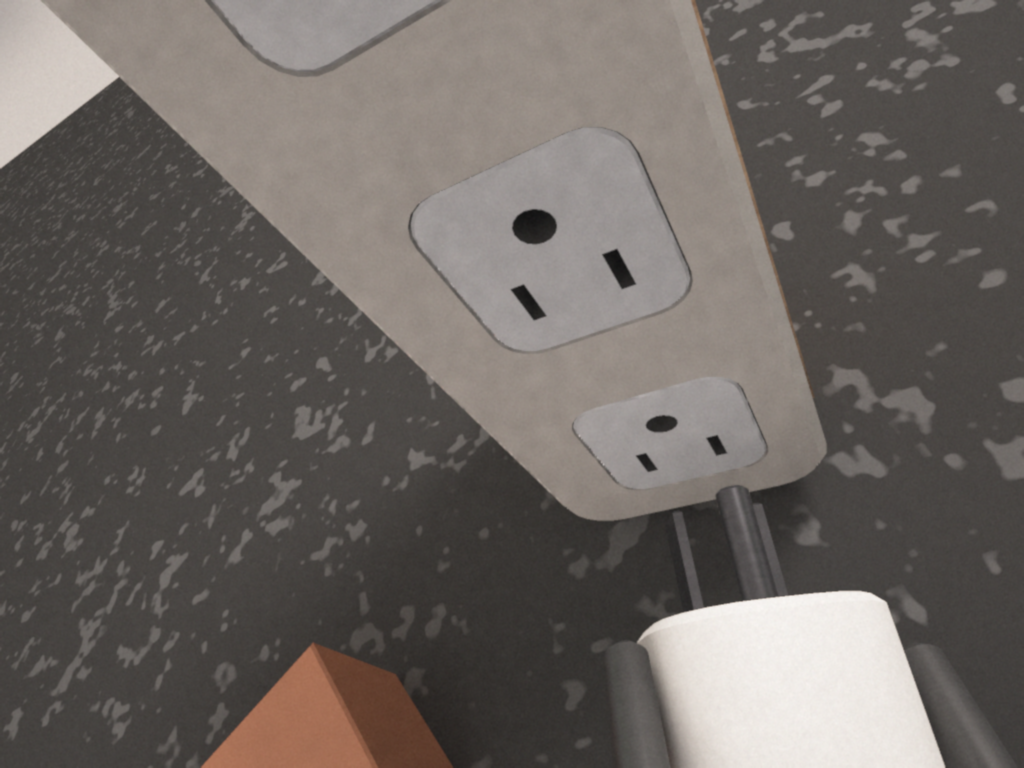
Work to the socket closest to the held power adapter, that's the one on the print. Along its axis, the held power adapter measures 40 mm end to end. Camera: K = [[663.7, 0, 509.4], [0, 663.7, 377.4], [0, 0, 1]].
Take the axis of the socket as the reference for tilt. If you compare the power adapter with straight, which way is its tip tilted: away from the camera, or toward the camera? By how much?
Toward the camera, 10 degrees

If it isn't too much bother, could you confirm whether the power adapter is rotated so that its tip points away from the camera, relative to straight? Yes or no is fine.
No

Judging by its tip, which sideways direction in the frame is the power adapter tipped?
Left

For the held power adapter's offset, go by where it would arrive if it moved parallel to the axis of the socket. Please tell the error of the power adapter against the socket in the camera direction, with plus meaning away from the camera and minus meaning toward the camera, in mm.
-3.1 mm

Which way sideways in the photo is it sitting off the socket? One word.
right
